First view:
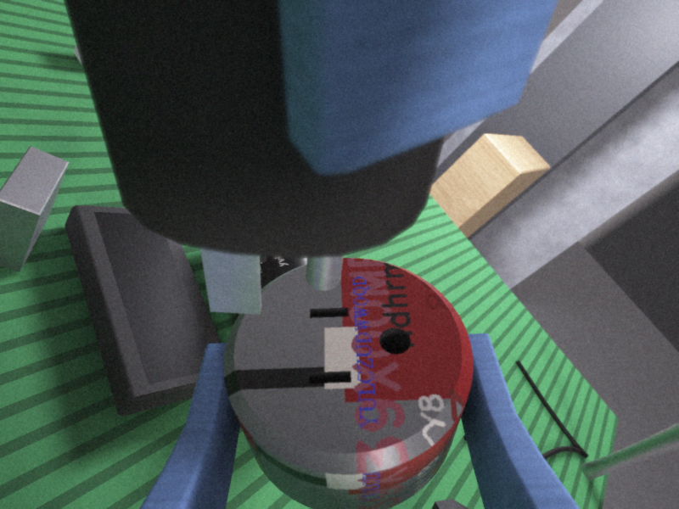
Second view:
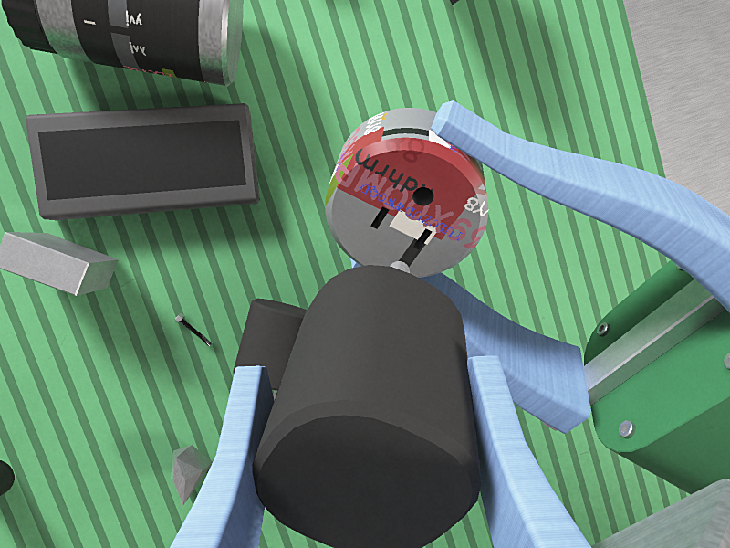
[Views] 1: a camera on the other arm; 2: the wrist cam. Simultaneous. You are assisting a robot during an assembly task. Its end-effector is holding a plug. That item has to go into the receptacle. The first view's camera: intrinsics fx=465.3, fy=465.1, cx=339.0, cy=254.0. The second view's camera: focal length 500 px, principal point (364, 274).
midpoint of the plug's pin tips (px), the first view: (281, 277)
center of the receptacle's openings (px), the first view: (359, 342)
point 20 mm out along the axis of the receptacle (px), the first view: (359, 259)
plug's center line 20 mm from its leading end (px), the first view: (281, 152)
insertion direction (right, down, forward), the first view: [0.03, 0.70, 0.72]
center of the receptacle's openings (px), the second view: (411, 214)
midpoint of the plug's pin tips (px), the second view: (386, 286)
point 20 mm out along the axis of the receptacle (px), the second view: (407, 261)
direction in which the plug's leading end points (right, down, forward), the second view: [0.10, -0.51, 0.85]
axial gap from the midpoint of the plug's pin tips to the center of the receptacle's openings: 1.73 cm
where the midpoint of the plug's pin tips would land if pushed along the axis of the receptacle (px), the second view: (391, 245)
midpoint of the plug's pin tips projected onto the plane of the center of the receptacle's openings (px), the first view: (293, 346)
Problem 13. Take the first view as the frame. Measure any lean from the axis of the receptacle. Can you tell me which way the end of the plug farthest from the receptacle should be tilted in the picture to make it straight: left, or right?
Left
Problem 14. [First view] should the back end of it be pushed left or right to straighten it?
left
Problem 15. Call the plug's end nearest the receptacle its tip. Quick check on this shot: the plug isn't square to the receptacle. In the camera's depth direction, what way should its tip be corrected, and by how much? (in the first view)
Away from the camera, 2°
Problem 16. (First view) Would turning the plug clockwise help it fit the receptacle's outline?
No.
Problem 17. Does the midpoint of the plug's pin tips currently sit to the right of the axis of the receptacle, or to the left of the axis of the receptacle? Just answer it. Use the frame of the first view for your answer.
left
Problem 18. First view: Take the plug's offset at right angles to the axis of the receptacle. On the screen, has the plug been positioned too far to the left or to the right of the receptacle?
It has been positioned too far to the left.
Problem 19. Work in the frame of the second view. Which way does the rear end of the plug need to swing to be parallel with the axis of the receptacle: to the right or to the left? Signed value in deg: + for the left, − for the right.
0
